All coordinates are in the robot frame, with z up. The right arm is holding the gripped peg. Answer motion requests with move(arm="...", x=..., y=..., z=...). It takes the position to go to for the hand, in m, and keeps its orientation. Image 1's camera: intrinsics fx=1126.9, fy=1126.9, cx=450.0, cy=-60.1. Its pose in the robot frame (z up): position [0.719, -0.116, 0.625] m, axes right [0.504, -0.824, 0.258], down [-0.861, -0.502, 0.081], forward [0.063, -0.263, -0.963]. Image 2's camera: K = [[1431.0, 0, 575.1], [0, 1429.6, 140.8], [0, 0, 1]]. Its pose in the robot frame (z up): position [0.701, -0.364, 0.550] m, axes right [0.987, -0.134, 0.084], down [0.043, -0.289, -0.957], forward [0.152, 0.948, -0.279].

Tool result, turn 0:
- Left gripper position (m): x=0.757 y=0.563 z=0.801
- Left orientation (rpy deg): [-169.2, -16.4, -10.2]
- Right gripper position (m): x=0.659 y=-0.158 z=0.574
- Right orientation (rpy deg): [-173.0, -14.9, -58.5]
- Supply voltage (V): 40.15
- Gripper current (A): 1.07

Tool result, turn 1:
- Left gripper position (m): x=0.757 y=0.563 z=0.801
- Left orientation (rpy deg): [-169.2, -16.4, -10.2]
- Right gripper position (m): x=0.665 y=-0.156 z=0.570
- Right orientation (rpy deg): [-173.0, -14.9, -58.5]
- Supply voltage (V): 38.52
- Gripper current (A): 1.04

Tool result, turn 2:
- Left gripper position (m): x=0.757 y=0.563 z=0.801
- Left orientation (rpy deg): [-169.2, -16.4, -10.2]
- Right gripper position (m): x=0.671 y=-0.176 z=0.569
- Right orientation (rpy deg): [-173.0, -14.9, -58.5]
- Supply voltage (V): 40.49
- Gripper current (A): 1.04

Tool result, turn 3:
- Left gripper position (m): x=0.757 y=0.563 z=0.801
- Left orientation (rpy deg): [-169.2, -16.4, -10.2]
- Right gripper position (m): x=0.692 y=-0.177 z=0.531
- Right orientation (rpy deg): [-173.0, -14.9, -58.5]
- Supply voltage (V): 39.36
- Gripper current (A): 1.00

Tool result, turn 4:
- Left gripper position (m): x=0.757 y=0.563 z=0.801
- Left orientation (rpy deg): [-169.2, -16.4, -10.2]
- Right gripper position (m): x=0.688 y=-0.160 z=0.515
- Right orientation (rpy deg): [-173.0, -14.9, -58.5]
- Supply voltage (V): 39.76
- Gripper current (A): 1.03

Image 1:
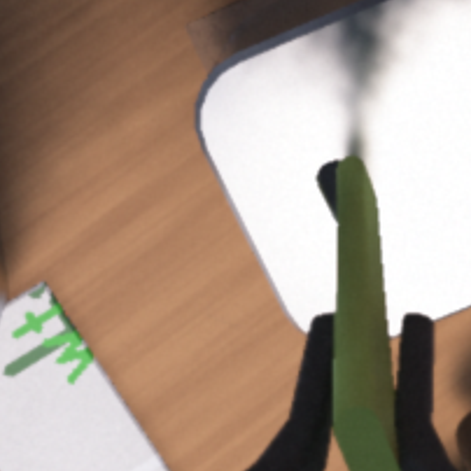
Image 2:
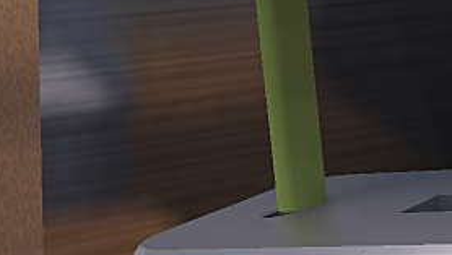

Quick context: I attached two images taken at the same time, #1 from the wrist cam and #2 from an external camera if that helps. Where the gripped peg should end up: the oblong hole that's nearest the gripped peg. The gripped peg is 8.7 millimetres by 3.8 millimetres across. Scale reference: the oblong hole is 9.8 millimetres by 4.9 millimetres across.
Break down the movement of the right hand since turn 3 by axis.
x=-0.004 y=0.017 z=-0.016
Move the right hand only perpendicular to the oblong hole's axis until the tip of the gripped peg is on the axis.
move(arm="right", x=0.686, y=-0.159, z=0.514)
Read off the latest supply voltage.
39.76 V
